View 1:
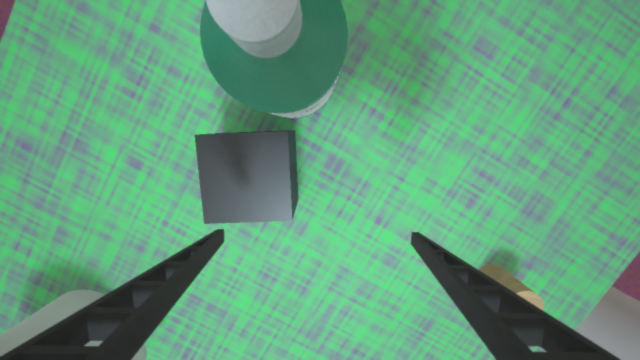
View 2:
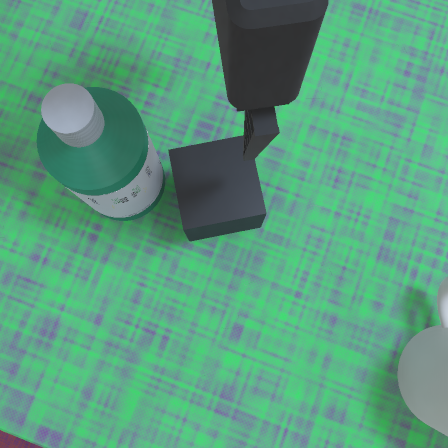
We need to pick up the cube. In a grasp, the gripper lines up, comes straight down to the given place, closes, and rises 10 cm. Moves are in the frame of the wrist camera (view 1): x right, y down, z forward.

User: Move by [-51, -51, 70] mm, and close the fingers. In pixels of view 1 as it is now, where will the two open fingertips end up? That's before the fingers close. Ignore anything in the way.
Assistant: [186, 148] and [313, 150]

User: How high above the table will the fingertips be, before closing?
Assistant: 28 mm

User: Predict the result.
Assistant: It's held firmly, and lifts cleanly.

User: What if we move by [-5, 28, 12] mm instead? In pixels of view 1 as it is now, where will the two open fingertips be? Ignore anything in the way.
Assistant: [221, 282] and [394, 284]

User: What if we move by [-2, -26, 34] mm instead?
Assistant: [239, 182] and [391, 184]
